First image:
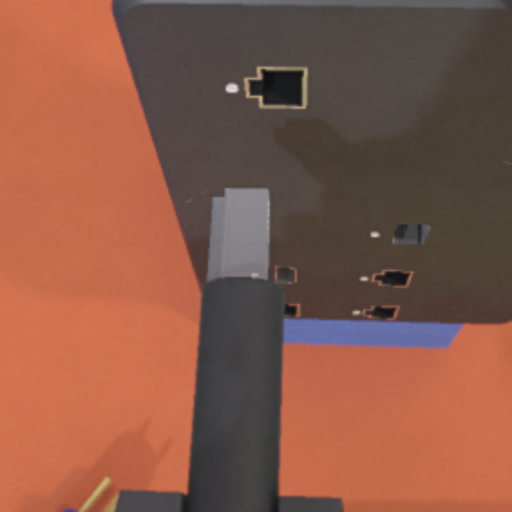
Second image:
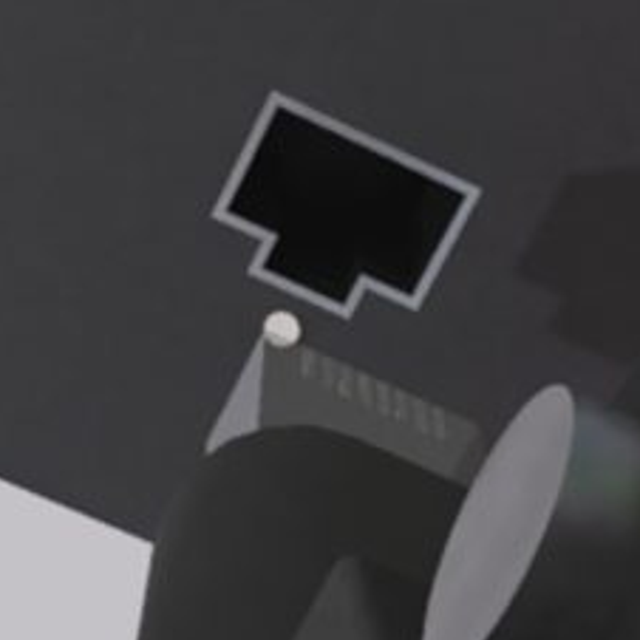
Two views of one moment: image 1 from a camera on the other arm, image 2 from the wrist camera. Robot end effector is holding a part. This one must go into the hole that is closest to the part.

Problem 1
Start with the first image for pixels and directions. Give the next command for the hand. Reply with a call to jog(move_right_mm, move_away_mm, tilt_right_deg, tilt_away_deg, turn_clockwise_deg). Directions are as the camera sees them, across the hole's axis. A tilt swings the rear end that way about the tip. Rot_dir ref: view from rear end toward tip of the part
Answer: jog(4.7, -2.2, 0, 0, 0)
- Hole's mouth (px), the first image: (282, 88)
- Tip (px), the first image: (248, 202)
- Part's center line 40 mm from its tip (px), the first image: (235, 466)
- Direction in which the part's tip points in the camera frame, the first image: [0.04, -0.89, 0.45]
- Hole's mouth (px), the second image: (346, 202)
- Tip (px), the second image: (343, 431)
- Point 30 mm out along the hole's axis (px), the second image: (354, 415)
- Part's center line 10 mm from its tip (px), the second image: (344, 522)
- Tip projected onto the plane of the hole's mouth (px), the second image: (339, 288)
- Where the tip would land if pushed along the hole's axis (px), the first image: (254, 93)
